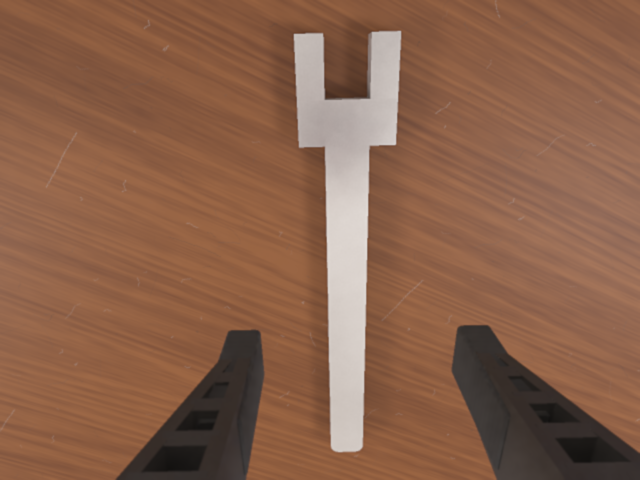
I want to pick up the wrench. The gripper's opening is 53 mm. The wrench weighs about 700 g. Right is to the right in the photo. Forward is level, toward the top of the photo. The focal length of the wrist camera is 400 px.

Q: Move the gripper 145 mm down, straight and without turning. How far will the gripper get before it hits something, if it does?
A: About 129 mm
